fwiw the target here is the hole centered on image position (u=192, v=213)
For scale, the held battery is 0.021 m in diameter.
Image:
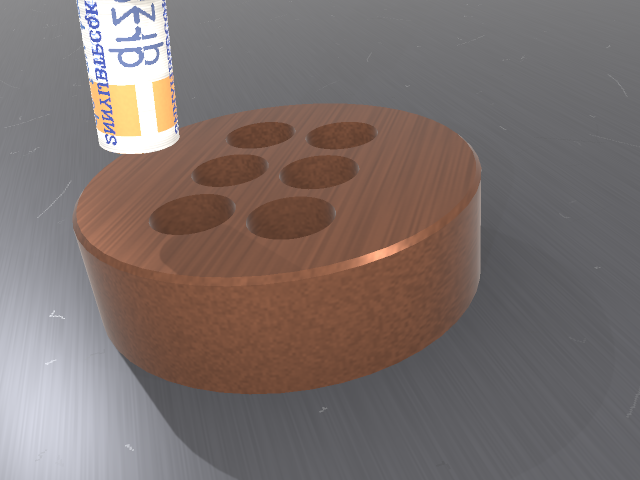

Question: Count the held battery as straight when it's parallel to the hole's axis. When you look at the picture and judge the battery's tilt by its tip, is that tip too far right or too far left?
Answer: The tip is too far left.
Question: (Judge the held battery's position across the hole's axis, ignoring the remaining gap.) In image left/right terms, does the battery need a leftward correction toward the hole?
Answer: No
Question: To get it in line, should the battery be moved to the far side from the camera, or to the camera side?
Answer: To the camera side, 7.8 mm.
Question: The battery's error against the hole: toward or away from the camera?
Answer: Away
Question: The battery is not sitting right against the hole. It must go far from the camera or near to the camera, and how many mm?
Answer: Near to the camera, by 7.8 mm.
